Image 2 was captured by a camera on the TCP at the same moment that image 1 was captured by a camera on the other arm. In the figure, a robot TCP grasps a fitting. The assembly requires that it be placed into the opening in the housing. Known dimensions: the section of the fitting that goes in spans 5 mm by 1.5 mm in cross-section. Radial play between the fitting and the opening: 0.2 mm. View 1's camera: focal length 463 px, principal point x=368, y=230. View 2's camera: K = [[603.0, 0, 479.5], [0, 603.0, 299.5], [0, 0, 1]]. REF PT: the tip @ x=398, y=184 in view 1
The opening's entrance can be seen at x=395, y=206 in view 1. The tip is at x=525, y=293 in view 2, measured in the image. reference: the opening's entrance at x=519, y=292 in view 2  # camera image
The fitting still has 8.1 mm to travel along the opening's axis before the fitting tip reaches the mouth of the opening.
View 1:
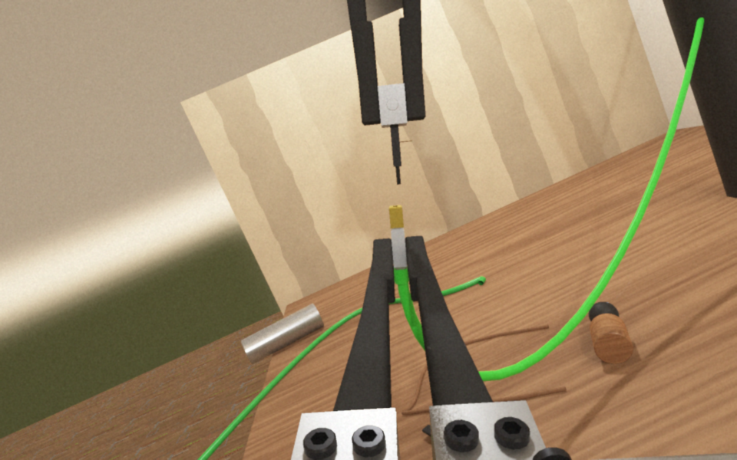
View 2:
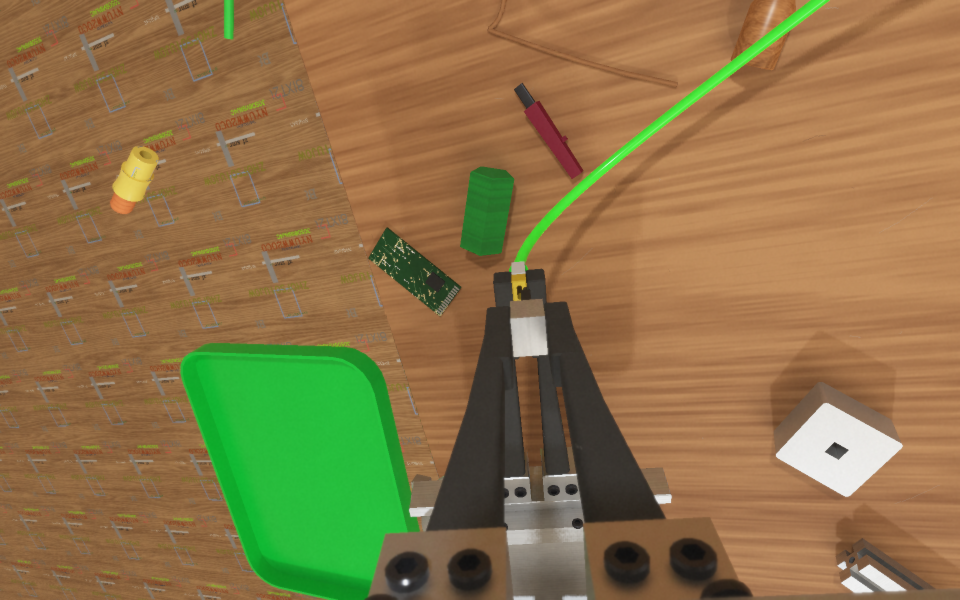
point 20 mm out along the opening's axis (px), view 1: x=391, y=153
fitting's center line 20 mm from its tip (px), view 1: x=394, y=131
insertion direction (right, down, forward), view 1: [0.09, 0.99, 0.14]
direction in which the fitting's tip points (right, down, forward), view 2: [0.04, -0.34, 0.94]
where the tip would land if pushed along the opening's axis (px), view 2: x=525, y=285
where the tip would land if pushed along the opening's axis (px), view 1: x=400, y=205
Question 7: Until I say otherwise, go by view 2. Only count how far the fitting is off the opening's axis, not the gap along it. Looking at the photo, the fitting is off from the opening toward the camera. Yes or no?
Yes
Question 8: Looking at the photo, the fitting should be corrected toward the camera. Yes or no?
No
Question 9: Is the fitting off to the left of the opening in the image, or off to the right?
It's off to the right.
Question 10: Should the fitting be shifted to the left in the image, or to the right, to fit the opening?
It should be shifted to the left.
